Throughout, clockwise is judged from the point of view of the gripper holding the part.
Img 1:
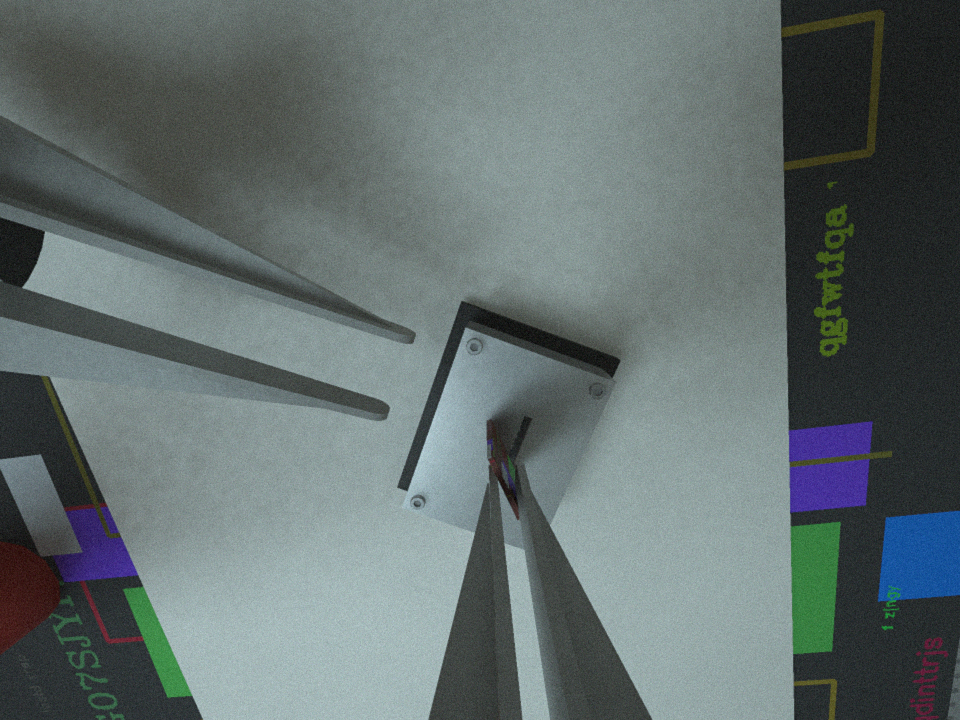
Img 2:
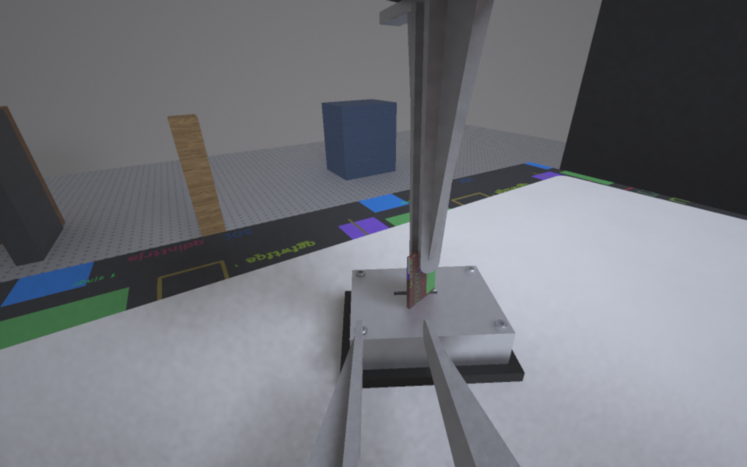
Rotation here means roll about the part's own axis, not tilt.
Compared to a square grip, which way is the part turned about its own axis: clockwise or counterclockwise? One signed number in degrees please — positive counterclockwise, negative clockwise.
24.2
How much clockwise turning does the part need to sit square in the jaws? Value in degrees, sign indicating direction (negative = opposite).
24.2
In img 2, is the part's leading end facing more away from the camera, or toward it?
Away
